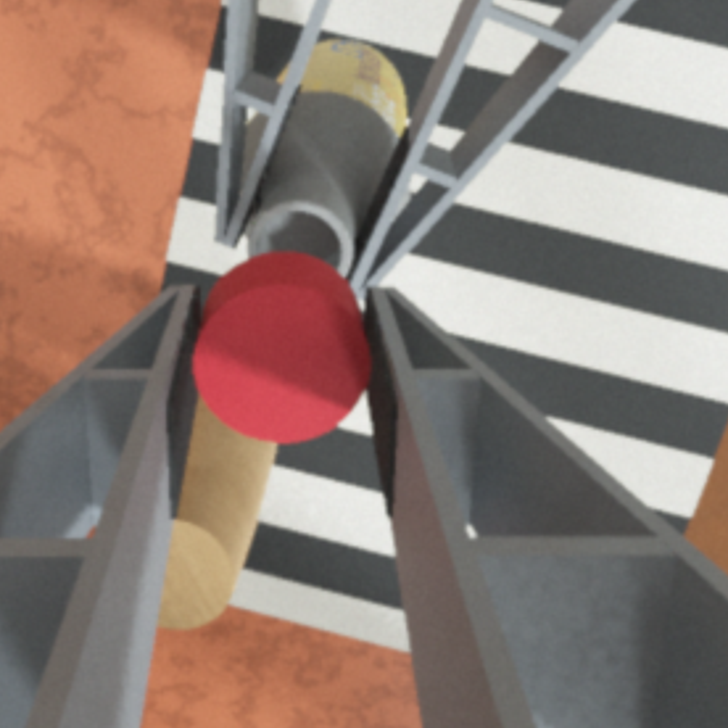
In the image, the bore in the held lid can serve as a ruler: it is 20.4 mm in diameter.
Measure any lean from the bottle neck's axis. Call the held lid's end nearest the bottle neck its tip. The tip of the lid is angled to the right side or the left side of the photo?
It is angled to the left side.
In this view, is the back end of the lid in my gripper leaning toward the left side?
No
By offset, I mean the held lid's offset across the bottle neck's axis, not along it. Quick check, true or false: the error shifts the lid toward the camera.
False
